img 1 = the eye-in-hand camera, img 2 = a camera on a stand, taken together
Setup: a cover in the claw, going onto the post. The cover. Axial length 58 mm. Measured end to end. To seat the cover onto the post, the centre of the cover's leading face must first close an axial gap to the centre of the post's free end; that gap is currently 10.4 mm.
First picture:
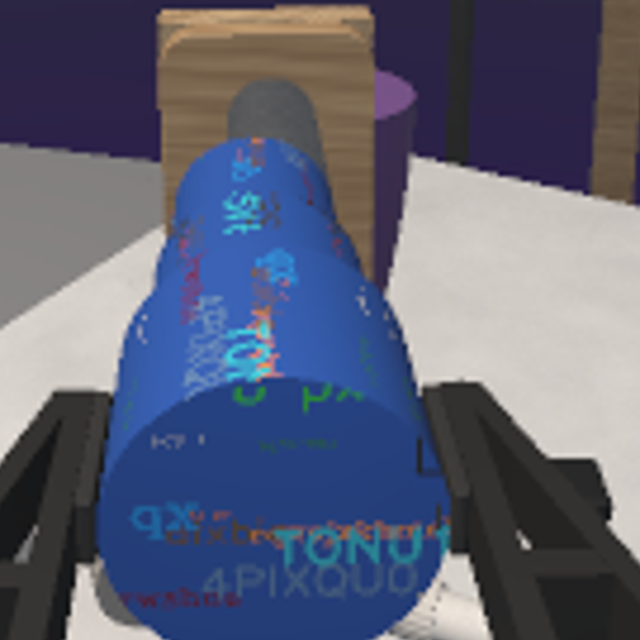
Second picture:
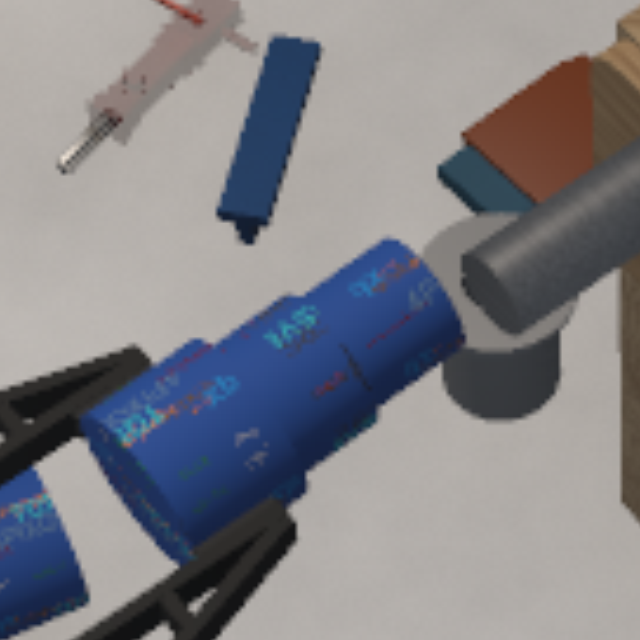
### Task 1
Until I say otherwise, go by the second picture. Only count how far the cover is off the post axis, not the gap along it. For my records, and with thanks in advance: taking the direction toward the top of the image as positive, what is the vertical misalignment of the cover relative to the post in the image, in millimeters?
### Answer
+6.5 mm
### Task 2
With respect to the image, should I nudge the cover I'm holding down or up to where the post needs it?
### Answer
down
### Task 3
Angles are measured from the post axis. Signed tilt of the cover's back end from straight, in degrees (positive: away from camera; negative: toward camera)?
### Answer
+2°
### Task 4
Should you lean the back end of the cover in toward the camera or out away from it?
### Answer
toward
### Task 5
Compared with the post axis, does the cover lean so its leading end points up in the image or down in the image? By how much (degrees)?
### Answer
Up, 2°
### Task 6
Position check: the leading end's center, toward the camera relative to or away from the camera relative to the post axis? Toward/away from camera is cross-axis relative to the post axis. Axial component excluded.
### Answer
Toward
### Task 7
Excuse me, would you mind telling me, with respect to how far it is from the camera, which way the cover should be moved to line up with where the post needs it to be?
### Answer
Farther from the camera
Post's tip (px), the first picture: (280, 213)
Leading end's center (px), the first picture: (253, 209)
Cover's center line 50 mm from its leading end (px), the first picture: (270, 464)
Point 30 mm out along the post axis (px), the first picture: (291, 323)
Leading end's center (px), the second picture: (423, 292)
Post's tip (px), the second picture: (490, 295)
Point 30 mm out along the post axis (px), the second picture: (346, 392)
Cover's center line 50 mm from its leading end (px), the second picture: (179, 466)
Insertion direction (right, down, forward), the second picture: [0.76, -0.54, 0.35]
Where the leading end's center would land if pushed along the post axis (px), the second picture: (473, 259)
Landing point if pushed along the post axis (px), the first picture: (252, 178)
